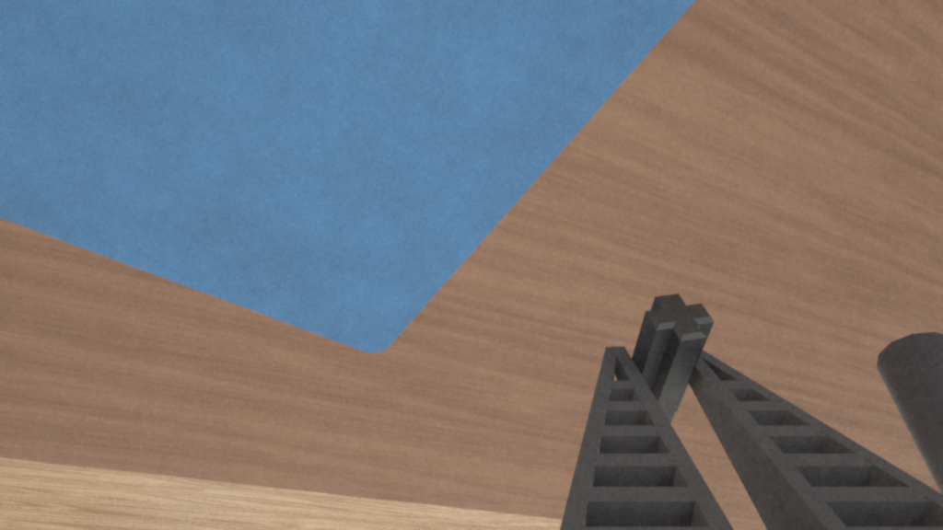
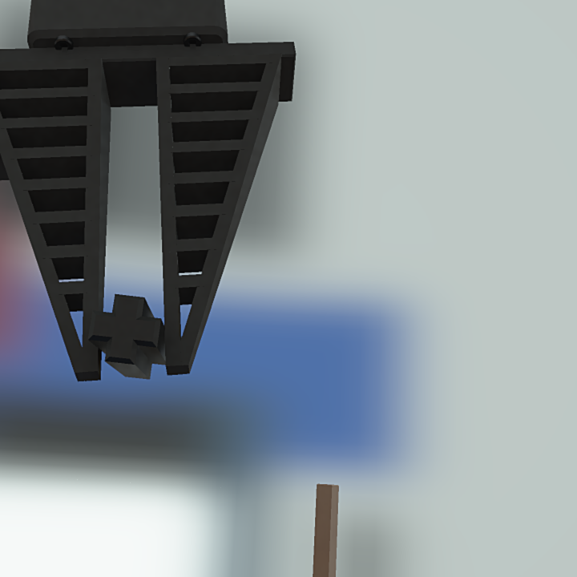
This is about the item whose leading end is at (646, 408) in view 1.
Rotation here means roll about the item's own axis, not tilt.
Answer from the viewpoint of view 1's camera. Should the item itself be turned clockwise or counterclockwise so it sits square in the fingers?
clockwise
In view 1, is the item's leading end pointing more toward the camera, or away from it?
away
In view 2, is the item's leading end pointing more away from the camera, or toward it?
toward
